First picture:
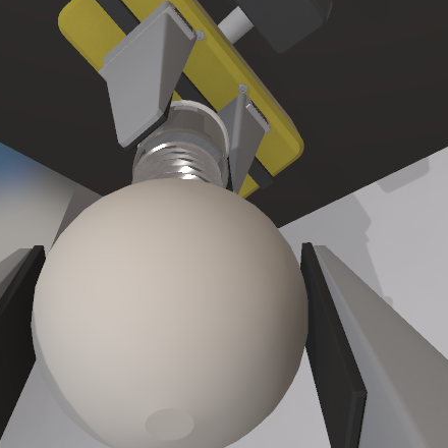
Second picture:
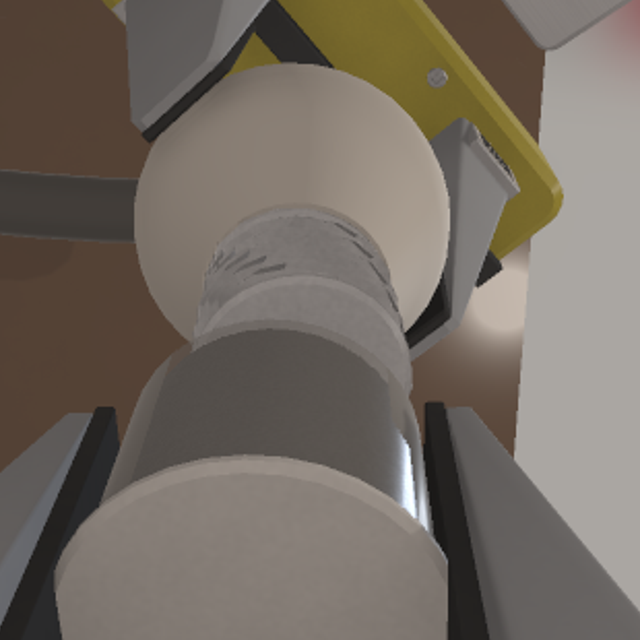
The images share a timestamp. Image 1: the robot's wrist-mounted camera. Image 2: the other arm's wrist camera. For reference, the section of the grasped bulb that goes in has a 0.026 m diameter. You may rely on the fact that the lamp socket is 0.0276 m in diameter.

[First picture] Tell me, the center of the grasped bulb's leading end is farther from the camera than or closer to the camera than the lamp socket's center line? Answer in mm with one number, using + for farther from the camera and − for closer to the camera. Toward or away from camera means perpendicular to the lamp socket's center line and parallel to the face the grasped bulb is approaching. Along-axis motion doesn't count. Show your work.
The first picture: leading end at (178, 180), lamp socket at (180, 175)
The second picture: leading end at (301, 380), lamp socket at (275, 449)
Let g be the gap along the axis, d the offset away from the first picture's camera, and s the offset to the right in the first picture
s ≈ -0.5 mm
In the first picture it looks 1.6 mm out along the axis: 0.39 g + 0.92 d = 1.6
In the second picture it looks 7.9 mm out along the axis: 0.52 g - 0.7 d + 0.49 s = 7.9
Solving: g = 11.5 mm, d = -3.1 mm
Answer: -3.1
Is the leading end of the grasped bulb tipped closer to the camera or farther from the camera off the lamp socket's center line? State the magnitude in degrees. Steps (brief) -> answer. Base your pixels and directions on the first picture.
If it were straight, the grasped bulb would be seen about 23° from end-on
It's seen about 26° from end-on
Its back end leans 26 - 23 = 3° farther from the camera, so its leading end points closer to the camera
Answer: 3° closer
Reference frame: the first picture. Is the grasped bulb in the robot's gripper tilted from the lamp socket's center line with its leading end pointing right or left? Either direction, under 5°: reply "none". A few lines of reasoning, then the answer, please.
Leading end at (178, 180)
50 mm back along its center line: (174, 288)
If it were straight, that would be at (167, 278)
The difference has a component of 8.2 px right
At about 4.96 px/mm, that's 8.2 / 4.96 = 1.7 mm
Its back end leans asin(1.7 / 50) = 2° that way, so its leading end points left
Answer: none
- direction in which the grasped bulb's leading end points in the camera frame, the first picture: [-0.07, -0.49, 0.87]
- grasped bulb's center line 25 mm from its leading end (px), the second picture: (297, 297)
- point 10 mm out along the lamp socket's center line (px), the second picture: (280, 402)
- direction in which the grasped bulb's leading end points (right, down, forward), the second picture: [0.05, 0.40, -0.92]
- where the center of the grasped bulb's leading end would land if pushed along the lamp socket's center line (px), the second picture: (298, 432)
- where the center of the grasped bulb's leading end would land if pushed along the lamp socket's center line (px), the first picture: (180, 165)
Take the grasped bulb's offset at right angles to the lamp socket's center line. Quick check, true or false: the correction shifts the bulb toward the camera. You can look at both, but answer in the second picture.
False
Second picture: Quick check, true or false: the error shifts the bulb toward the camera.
True
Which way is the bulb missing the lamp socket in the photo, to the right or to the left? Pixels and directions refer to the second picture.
It's missing it to the right.
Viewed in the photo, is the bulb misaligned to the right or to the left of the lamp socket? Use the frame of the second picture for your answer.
Right
